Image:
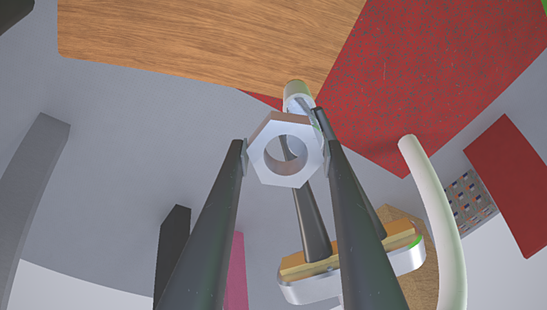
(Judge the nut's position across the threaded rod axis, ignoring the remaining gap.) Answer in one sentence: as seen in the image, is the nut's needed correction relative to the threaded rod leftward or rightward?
Its needed correction is rightward.
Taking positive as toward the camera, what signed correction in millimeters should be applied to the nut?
-1.8 mm
